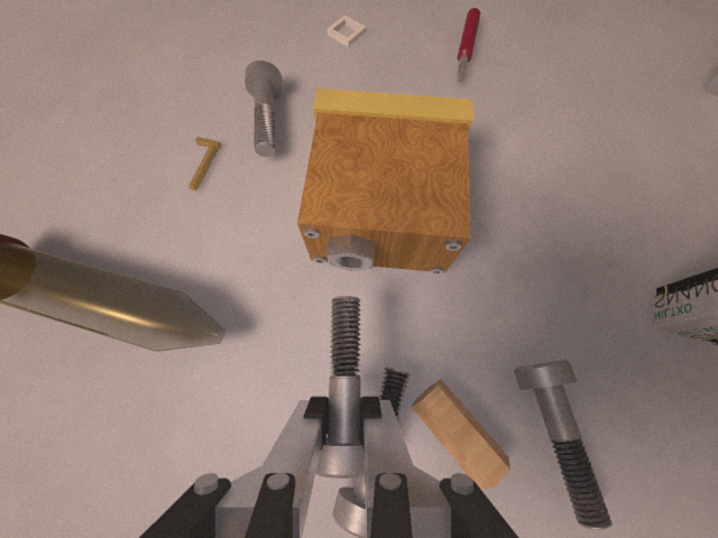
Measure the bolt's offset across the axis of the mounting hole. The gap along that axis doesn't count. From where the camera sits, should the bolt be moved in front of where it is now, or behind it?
behind
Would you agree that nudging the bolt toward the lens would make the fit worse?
Yes
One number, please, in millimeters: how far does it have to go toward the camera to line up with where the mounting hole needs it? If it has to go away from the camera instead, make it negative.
-9 mm
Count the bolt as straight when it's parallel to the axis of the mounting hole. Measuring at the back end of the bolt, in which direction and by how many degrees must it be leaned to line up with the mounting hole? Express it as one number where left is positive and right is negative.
+6°
